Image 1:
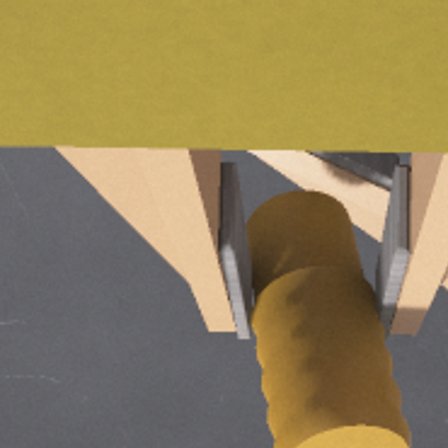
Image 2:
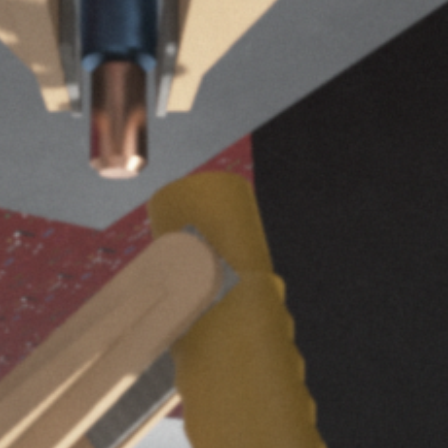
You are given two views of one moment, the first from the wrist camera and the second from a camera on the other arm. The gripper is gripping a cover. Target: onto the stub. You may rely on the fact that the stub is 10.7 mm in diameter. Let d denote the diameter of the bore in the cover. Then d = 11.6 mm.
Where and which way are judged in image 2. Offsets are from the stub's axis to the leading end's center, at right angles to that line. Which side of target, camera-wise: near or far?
Near.
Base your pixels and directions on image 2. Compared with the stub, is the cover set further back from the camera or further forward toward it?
Further forward
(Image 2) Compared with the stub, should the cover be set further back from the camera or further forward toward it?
Further back
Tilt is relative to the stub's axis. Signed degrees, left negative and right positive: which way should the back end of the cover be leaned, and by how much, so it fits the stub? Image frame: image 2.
-9.6°
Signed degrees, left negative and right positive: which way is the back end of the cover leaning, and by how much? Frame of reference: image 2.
+9.6°
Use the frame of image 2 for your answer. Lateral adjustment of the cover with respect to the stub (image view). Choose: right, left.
Left
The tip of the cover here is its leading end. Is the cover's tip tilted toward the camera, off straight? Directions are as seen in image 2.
No.
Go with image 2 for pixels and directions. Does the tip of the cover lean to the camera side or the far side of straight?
It leans to the far side, by 14.2°.
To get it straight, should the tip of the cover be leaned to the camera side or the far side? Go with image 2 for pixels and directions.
Lean it 14.2° to the camera side.
